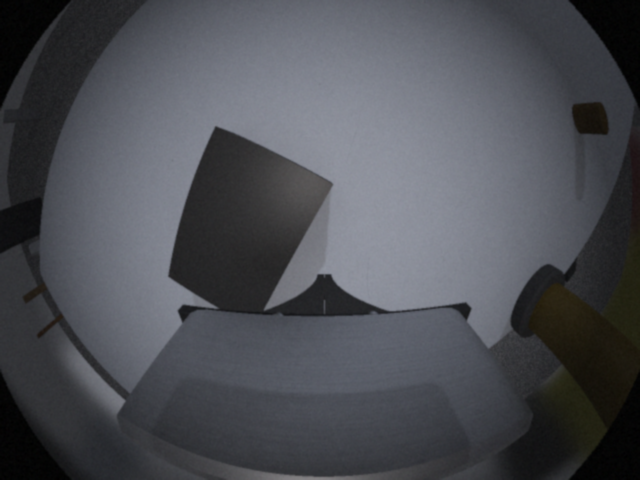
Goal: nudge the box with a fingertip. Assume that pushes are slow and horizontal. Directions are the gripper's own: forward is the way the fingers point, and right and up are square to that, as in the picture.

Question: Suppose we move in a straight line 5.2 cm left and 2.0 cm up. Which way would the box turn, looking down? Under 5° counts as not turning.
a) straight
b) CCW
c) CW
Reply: c

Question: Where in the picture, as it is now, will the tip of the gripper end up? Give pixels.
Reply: [234, 251]

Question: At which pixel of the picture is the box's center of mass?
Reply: [239, 231]

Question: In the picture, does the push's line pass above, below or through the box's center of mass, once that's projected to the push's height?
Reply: Below it
